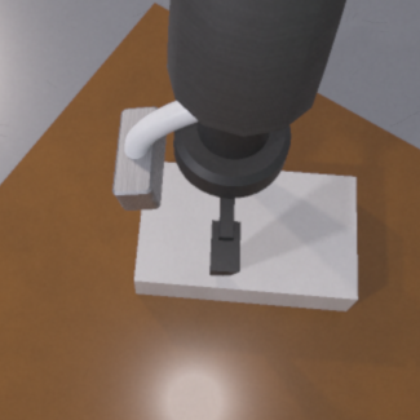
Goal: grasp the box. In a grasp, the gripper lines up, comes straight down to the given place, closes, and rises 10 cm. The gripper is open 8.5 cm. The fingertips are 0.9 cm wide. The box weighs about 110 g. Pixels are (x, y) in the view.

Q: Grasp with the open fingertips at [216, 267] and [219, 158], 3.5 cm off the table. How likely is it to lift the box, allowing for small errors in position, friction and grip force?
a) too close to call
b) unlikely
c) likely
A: b
